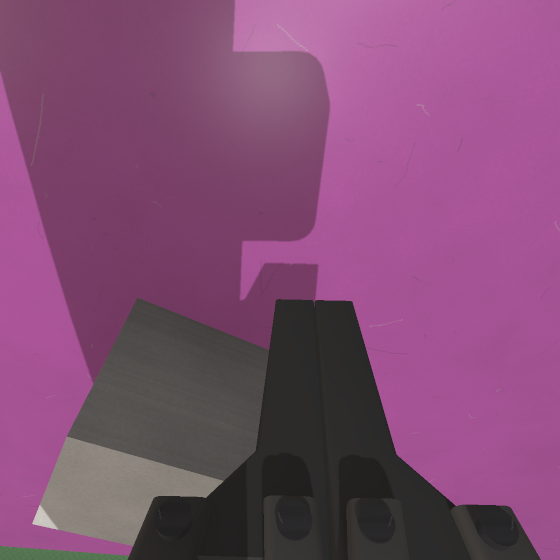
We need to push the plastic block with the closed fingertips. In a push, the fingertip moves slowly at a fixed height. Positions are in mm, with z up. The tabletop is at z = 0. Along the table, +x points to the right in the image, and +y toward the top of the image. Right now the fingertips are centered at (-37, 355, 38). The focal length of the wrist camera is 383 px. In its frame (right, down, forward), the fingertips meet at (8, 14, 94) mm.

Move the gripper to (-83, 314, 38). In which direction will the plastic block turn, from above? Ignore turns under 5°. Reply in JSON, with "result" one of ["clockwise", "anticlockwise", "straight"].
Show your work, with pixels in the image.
The push goes from (311, 336) to (156, 429).
In the image, it goes mostly left.
The center of mass is at (163, 429). Projected to the push's height, it's at (155, 457).
The push's line passes above the center of mass.
Pushing left, above the center of mass, turns it counterclockwise.
Answer: {"result": "anticlockwise"}

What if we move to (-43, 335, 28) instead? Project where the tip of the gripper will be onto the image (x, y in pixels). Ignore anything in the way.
(285, 361)

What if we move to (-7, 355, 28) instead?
(424, 312)

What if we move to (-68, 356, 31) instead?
(190, 314)

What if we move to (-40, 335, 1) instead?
(295, 304)

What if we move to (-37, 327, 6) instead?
(303, 331)

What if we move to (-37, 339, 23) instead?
(305, 340)
